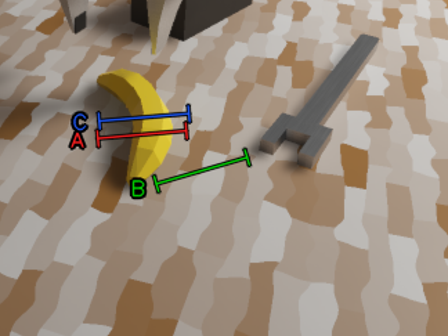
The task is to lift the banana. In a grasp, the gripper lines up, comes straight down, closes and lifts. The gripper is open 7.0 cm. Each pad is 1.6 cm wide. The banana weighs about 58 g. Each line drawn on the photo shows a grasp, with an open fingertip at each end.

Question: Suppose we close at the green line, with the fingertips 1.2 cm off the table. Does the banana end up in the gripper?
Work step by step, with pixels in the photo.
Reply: Open fingertips: [156, 183] and [247, 157]
Way in: clear.
Between the pads: nothing. They close 0.9 cm to the side of it.
Answer: No.
